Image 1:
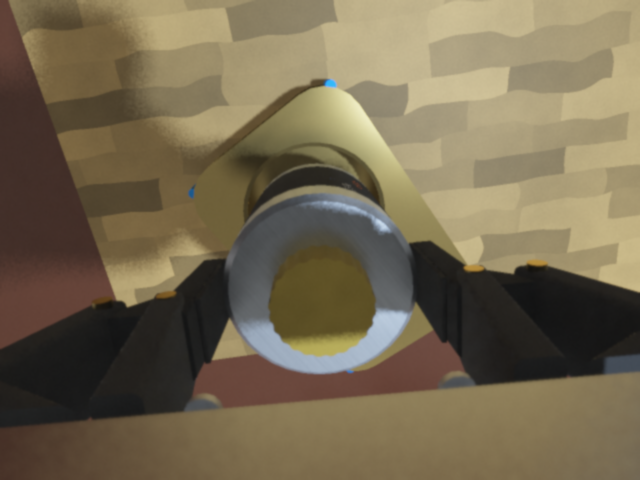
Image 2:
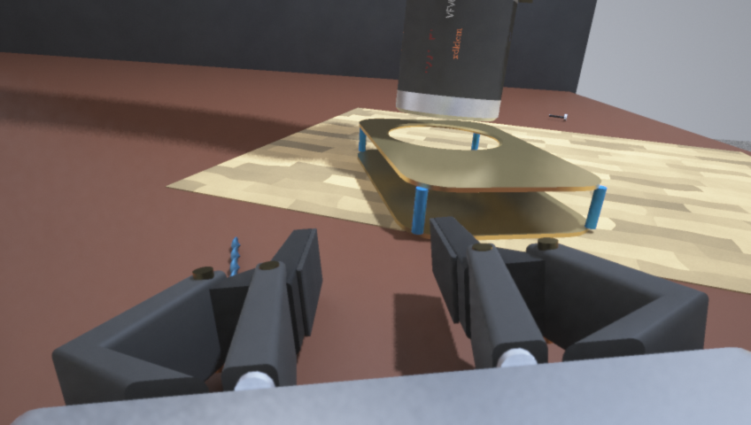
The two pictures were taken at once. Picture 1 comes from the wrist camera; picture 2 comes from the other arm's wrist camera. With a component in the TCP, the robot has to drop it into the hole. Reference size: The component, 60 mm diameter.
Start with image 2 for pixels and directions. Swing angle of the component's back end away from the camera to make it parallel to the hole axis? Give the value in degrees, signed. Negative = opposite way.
-5
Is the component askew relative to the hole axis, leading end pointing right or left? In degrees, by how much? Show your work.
Leading end at (445, 114)
50 mm back along its center line: (458, 24)
If it were straight, that would be at (456, 23)
The difference has a component of 1.2 px right
At about 1.82 px/mm, that's 1.2 / 1.82 = 0.7 mm
Its back end leans asin(0.7 / 50) = 1° that way, so its leading end points left
=> Left, 1 deg
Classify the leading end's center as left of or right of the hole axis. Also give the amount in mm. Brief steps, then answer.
Leading end at (445, 114), hole at (443, 135)
Gap along the axis ≈ 12.6 mm
Pushed straight in, it lands at (443, 135)
Its miss has a component of 0.3 px left
Scale that way ≈ 1.67 px/mm
Offset = 0.3 / 1.67 = 0.2 mm
=> Left, 0.2 mm
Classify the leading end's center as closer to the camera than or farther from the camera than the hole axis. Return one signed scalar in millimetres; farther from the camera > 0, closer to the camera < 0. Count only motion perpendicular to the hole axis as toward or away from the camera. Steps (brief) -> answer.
Image 2: leading end at (445, 114), hole at (443, 135)
Image 1: leading end at (316, 226), hole at (314, 214)
Let g be the gap along the axis, d the offset away from image 2's camera, and s the offset to the right in image 2
s ≈ -0.2 mm
In image 2 it looks 11.9 mm out along the axis: 0.98 g + 0.2 d = 11.9
In image 1 it looks 6.1 mm out along the axis: 0.31 g - 0.93 d - 0.18 s = 6.1
Solving: g = 12.6 mm, d = -2.3 mm
=> -2.3
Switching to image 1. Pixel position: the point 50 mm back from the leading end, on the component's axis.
(318, 262)
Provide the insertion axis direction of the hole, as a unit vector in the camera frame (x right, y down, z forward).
[-0.04, -0.37, 0.93]
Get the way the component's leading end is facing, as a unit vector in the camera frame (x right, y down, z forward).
[-0.03, -0.29, 0.96]
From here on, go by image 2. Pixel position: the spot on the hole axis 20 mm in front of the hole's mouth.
(447, 101)
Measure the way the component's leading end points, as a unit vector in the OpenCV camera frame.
[-0.09, 0.95, 0.30]
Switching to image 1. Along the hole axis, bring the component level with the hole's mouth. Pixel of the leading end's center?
(315, 218)
